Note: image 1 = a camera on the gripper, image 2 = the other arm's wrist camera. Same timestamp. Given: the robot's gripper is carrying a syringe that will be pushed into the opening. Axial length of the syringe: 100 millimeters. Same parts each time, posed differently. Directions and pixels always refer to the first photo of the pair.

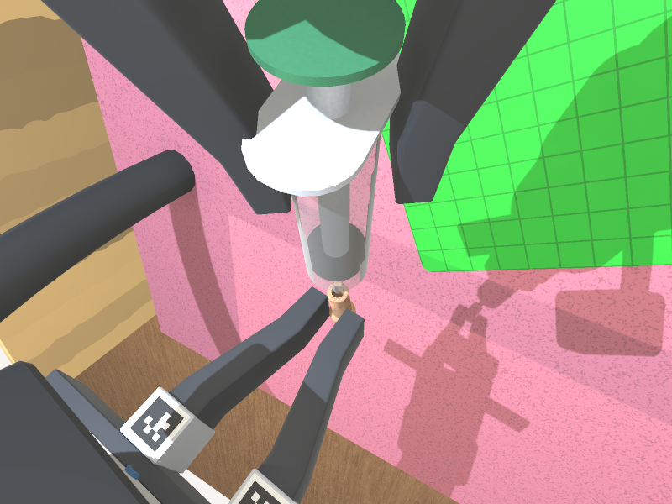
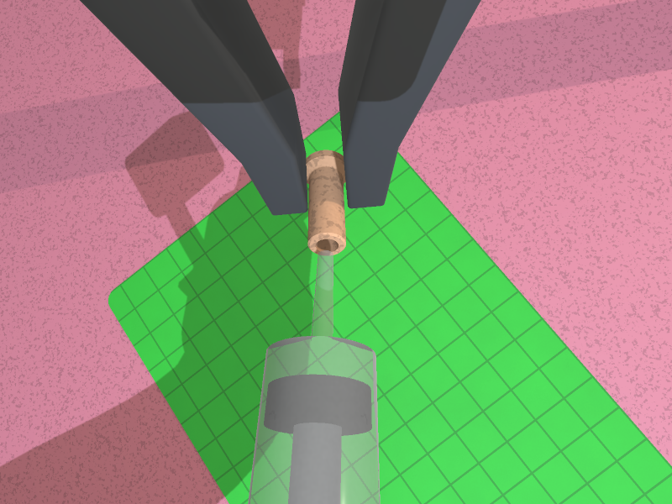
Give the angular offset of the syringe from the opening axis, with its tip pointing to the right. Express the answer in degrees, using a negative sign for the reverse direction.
-4
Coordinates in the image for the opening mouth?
(337, 291)
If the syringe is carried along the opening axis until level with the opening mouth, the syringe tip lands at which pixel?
(338, 291)

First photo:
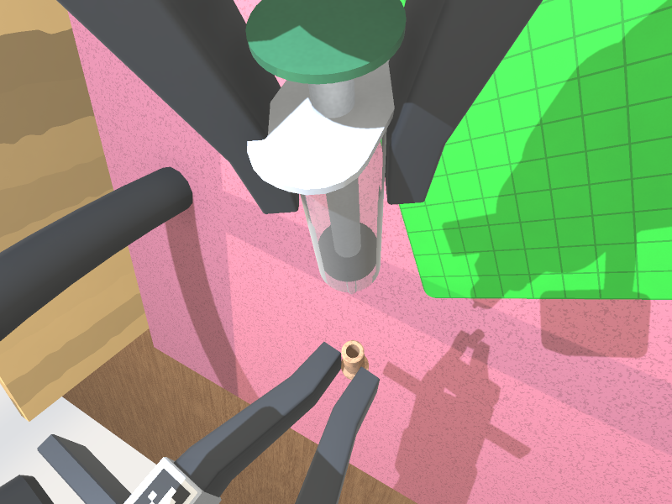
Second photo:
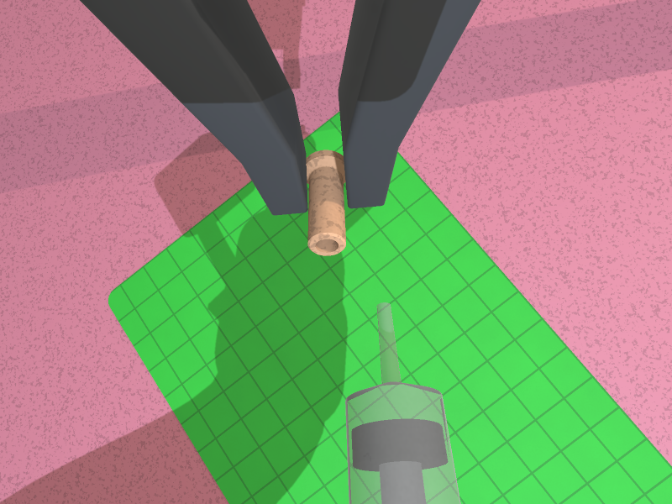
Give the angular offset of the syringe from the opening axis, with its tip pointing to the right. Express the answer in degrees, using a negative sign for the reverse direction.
0
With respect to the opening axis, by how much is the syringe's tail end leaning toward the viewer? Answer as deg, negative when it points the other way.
0
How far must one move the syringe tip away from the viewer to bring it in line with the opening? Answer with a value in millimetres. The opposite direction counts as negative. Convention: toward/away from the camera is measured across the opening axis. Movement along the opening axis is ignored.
-20
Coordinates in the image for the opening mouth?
(352, 351)
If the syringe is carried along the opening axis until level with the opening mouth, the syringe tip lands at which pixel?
(352, 296)
